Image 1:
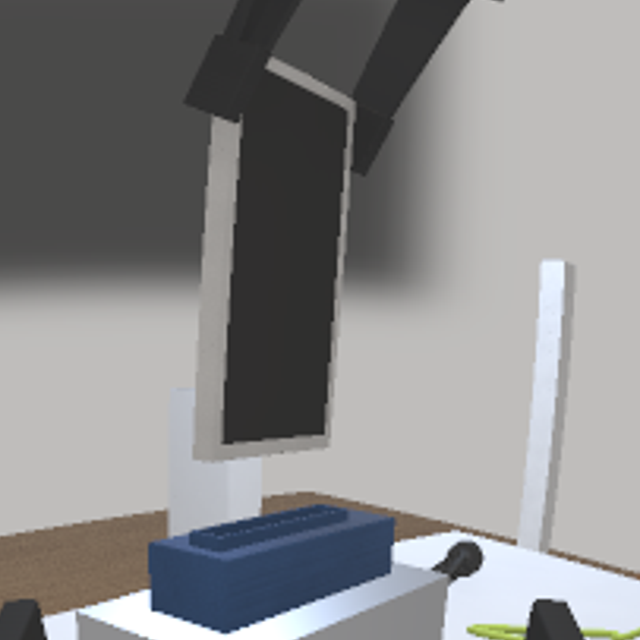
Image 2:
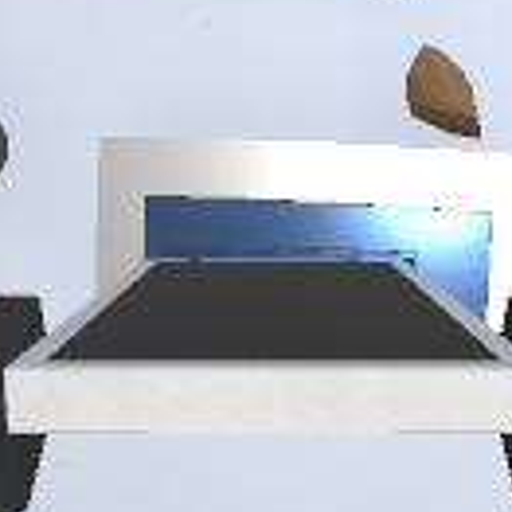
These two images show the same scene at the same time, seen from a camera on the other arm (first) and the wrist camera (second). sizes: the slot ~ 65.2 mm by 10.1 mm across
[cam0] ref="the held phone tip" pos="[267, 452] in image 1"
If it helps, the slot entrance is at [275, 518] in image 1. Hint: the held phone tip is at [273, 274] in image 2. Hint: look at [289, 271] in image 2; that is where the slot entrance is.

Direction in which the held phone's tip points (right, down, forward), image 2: [0.00, -0.22, 0.98]
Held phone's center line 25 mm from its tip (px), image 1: [271, 376]
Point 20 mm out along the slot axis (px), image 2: [291, 278]
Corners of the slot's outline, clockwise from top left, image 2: [168, 248], [412, 259], [410, 296], [167, 286]
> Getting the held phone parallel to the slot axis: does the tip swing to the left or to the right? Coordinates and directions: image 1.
Right
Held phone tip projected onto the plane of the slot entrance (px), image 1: [265, 519]
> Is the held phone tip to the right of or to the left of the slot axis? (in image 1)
Left
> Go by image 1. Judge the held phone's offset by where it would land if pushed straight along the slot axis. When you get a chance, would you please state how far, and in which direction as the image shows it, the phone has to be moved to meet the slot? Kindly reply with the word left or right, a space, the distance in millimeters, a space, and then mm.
right 4 mm
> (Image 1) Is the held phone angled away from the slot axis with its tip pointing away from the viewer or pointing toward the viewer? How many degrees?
1 degree away
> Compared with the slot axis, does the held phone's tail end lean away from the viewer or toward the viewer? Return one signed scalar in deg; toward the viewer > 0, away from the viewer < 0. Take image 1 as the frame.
1
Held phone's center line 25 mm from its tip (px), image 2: [273, 287]
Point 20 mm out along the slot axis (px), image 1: [277, 459]
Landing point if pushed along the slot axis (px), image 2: [273, 267]
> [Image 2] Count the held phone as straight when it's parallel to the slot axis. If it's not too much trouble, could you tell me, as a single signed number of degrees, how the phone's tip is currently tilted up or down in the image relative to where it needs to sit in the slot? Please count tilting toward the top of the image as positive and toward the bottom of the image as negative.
+2°
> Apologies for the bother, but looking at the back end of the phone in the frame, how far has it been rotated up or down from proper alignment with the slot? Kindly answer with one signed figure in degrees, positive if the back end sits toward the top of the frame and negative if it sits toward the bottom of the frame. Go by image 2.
-2°
